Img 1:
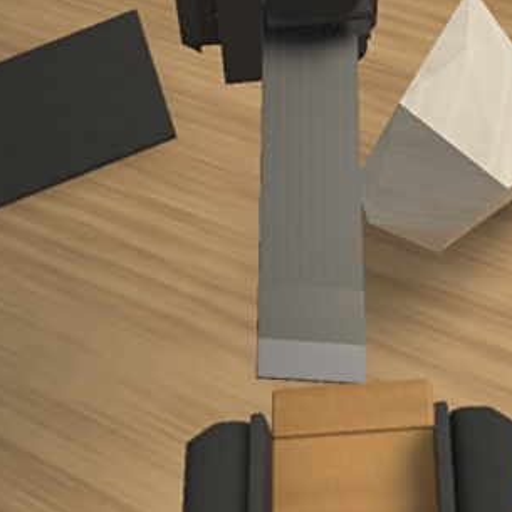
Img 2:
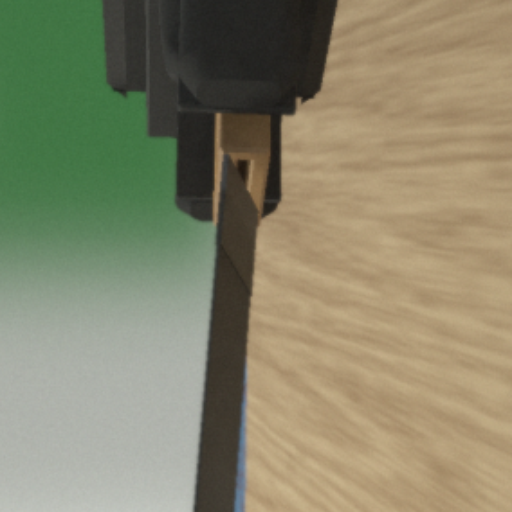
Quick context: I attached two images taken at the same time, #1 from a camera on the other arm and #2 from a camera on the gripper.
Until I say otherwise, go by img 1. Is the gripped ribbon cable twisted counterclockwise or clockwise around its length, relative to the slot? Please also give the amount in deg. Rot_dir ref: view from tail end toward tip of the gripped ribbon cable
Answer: 19.3° counterclockwise

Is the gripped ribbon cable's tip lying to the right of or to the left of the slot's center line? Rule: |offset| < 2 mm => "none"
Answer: left

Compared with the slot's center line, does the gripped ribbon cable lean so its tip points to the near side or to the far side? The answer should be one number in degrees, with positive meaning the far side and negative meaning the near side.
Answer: 3.8

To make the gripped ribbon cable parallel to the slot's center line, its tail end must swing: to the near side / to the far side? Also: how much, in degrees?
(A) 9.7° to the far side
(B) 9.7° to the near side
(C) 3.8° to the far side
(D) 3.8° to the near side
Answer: C

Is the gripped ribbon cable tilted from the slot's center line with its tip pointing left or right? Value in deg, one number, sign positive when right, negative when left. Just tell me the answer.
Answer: -0.6
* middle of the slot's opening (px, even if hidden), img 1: [353, 392]
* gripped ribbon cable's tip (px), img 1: [311, 380]
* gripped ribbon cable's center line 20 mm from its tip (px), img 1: [311, 202]
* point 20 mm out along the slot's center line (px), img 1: [347, 218]
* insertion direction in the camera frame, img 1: [0.05, 0.85, -0.53]
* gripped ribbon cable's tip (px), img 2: [241, 183]
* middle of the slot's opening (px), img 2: [240, 192]
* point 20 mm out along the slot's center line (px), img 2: [240, 367]
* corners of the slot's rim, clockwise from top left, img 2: [237, 161], [250, 161], [243, 221], [231, 220]
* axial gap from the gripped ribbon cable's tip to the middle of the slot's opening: 1 mm
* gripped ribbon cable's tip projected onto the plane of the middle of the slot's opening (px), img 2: [241, 170]
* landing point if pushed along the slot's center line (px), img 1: [311, 394]

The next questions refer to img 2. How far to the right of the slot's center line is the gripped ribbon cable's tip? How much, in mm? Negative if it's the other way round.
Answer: 0
